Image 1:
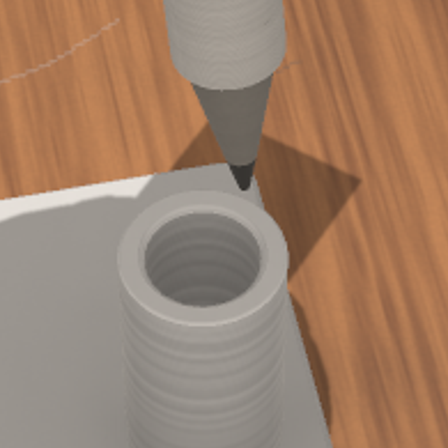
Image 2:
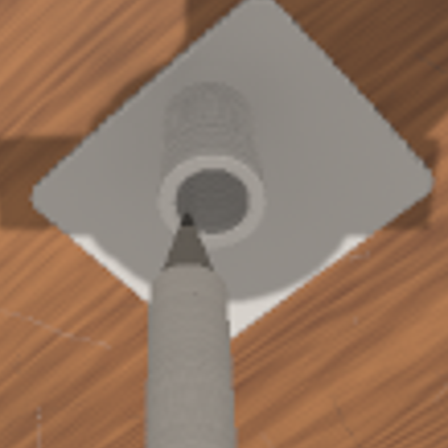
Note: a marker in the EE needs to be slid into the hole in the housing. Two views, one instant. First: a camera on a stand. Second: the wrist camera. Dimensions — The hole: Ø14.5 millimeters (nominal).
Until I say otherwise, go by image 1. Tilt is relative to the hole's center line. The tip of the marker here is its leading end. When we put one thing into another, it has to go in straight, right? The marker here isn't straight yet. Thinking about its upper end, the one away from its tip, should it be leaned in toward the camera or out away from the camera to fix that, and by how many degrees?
In toward the camera, 2 degrees.

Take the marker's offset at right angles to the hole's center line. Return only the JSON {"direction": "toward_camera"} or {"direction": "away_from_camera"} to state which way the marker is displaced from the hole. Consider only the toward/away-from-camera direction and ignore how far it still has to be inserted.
{"direction": "away_from_camera"}

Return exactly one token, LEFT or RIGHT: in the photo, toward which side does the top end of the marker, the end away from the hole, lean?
LEFT

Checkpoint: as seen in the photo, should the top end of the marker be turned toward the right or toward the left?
right

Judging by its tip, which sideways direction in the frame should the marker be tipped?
Left

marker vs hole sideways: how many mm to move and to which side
5.1 mm, left

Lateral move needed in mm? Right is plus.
-5.1 mm

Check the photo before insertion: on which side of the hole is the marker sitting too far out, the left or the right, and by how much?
The right, 5.1 mm
